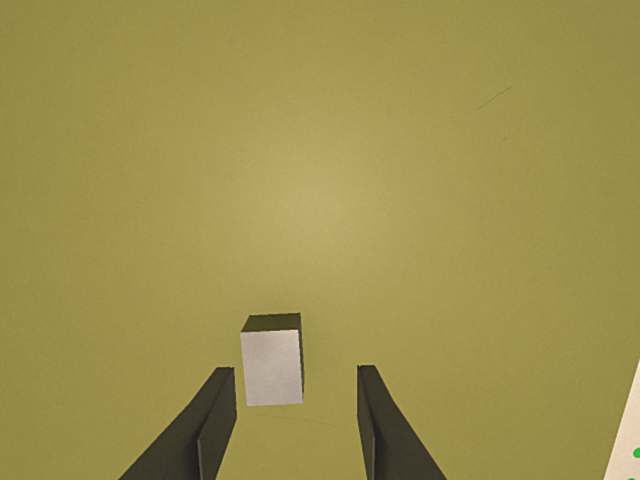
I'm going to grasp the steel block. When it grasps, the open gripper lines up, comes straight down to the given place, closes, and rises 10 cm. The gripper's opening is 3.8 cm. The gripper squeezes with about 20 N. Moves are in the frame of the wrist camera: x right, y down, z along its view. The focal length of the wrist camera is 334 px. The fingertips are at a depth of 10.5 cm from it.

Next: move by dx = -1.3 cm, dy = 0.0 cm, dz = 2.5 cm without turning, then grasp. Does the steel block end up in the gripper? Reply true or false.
true
